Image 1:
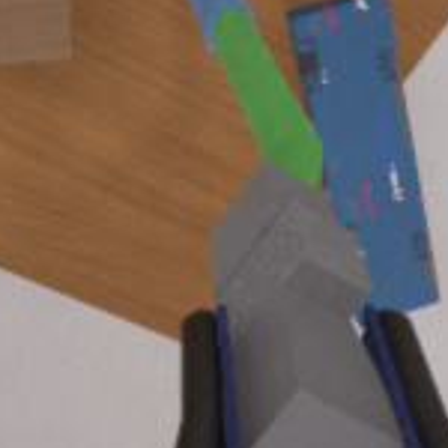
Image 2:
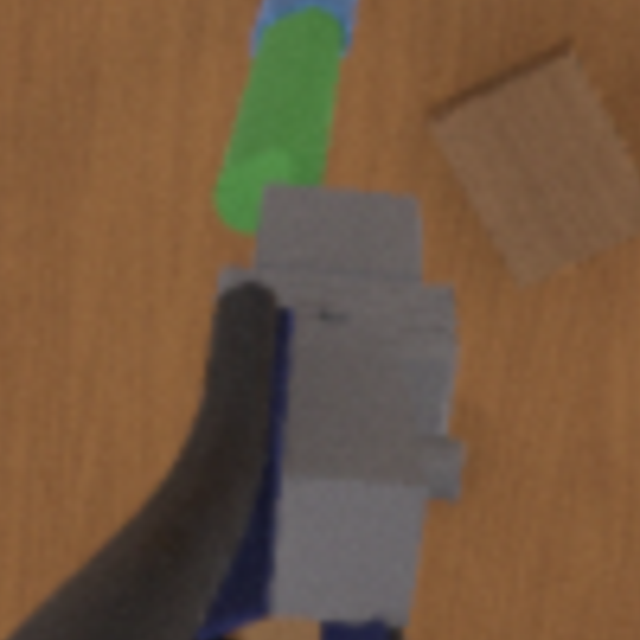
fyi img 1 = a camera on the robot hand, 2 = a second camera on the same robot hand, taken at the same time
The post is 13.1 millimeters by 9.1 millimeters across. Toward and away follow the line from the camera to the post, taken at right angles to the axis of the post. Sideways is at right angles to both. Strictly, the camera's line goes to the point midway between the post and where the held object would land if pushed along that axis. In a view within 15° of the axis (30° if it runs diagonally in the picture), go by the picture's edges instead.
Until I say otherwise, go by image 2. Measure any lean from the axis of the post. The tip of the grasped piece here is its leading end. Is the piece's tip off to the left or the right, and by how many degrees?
The left, 2.7°
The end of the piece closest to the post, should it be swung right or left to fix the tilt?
It should be swung right.
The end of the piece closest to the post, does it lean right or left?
It leans left.
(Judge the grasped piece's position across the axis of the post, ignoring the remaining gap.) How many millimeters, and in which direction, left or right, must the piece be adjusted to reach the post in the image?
9 mm, left
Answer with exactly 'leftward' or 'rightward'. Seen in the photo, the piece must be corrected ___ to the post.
leftward
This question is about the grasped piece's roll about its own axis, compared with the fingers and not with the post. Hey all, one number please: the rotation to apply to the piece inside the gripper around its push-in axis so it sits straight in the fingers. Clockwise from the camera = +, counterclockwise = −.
-31.9°
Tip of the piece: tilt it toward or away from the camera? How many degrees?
Away, 8.4°
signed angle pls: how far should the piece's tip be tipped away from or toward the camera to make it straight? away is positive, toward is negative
+8.4°
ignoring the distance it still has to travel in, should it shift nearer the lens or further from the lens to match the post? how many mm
nearer the lens, 2 mm
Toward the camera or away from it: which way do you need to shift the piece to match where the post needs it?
Toward
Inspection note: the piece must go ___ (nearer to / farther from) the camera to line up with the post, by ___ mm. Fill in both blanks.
Nearer to, 2 mm
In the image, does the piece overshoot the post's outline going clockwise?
Yes.
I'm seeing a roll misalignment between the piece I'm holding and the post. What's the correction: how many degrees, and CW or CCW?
31.9° CCW
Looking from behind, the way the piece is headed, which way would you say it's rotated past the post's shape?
Clockwise.
